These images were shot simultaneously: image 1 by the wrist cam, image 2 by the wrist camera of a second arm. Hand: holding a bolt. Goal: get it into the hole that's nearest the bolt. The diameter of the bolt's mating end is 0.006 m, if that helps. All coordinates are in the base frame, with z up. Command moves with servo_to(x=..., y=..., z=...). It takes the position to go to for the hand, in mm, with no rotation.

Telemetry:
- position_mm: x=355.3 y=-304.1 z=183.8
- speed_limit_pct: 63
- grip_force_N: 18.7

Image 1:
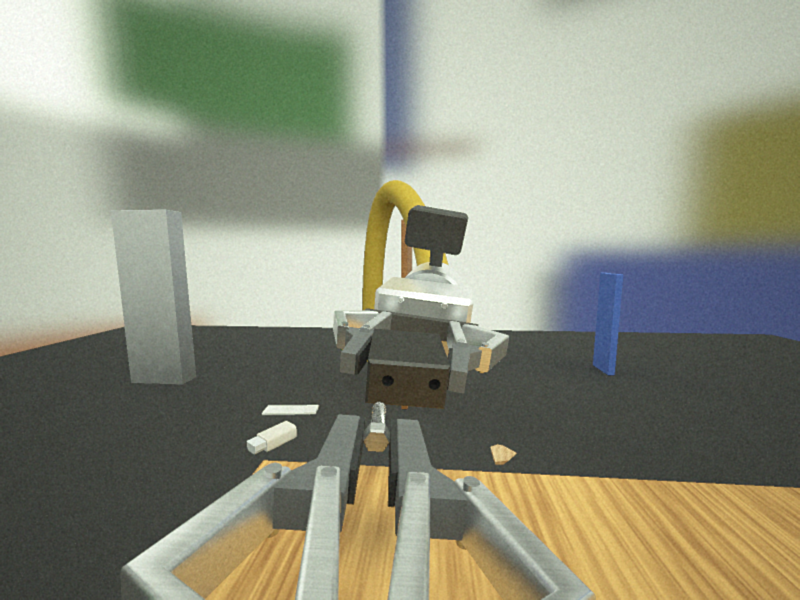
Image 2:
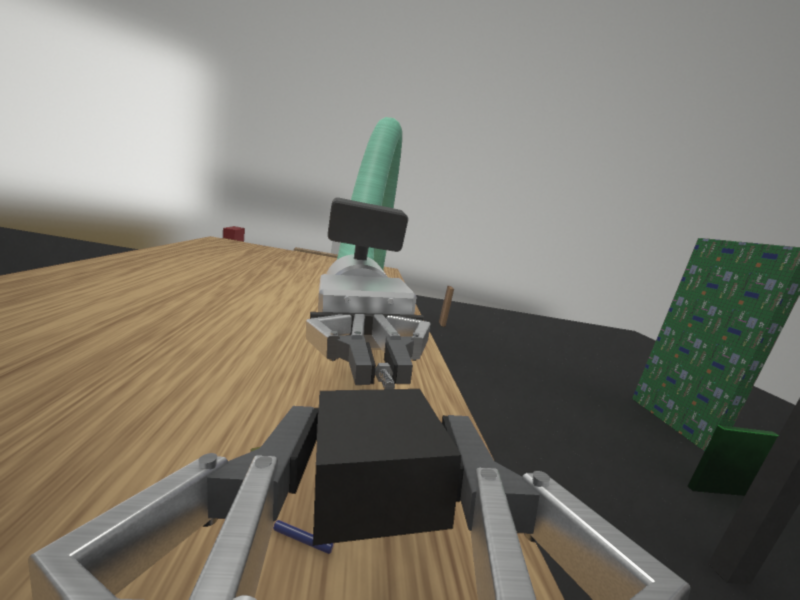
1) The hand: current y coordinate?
-304.1 mm
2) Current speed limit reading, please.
63%
